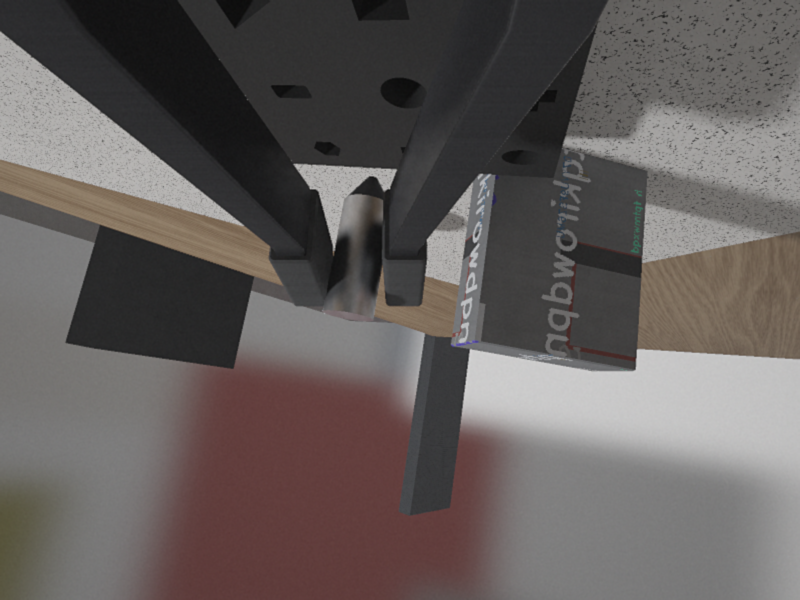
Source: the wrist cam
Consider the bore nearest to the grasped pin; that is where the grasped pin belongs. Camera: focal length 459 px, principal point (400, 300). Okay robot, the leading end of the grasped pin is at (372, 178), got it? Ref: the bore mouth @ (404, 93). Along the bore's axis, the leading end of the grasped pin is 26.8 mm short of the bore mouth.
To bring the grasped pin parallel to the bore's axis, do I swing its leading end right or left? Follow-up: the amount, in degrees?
0°

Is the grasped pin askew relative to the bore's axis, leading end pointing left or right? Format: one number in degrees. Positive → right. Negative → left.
0

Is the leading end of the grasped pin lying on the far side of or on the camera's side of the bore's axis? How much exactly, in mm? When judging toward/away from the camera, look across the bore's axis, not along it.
1.2 mm to the far side

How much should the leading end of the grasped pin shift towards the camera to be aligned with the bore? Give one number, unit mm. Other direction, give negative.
1.2
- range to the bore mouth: 14.5 cm
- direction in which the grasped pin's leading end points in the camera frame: [0.15, -0.97, 0.19]
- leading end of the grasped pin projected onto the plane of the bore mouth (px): (388, 93)
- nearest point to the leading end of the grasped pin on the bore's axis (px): (389, 179)
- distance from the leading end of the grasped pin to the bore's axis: 4.7 mm
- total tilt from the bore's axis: 0°
